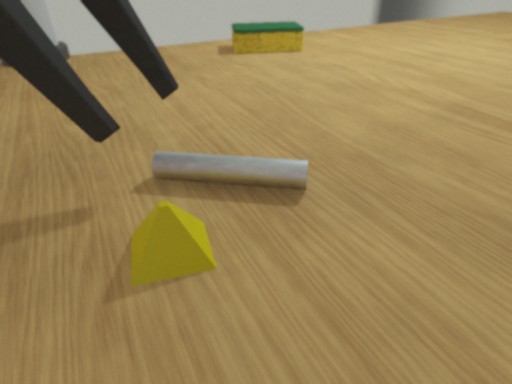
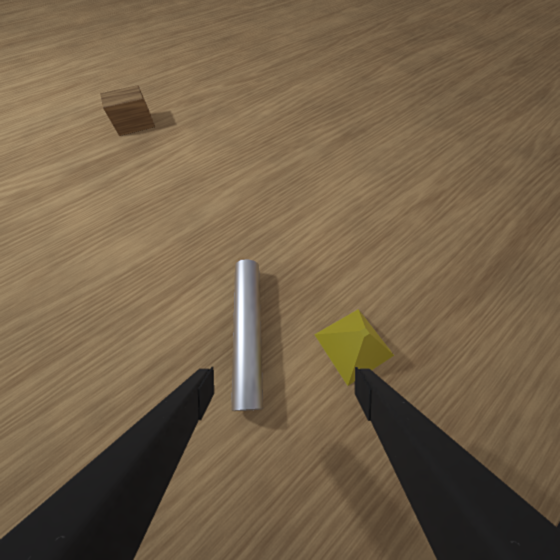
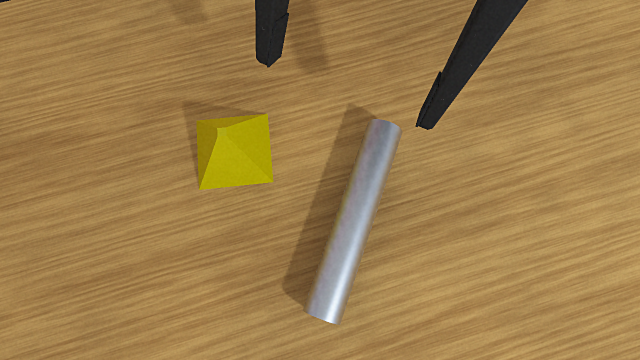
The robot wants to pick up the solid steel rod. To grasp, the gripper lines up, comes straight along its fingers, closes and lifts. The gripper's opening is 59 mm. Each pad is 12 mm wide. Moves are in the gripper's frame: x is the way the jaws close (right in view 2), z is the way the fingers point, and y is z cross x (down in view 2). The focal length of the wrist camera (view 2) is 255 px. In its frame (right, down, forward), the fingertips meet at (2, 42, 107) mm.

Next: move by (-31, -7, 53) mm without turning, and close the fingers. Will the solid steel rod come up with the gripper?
Yes

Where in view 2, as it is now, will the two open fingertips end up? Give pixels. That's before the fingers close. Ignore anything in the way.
(187, 327) and (281, 327)

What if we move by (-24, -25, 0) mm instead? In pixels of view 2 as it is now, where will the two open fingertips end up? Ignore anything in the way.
(154, 322) and (297, 322)

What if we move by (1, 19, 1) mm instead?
(218, 419) and (354, 420)

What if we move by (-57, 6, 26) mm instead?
(120, 366) and (231, 366)
